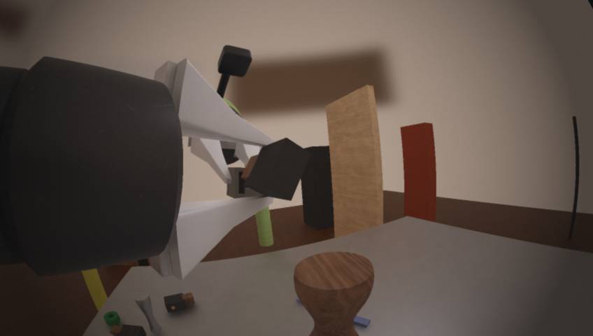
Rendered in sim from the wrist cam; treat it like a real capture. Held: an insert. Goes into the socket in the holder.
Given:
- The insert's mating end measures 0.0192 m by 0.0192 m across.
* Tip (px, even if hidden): (255, 172)
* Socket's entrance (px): (249, 183)
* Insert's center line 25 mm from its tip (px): (266, 171)
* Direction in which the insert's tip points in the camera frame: [-0.48, 0.03, 0.87]
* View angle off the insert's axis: 19°
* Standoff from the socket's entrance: 0.013 m
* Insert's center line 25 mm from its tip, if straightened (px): (268, 172)
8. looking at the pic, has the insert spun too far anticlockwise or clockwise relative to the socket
clockwise
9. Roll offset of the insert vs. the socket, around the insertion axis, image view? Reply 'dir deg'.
cw 26
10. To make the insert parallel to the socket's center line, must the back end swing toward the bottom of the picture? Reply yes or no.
Yes
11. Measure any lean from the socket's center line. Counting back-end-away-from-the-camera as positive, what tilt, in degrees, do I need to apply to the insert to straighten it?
4 degrees
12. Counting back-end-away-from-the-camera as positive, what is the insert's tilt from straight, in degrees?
-4 degrees
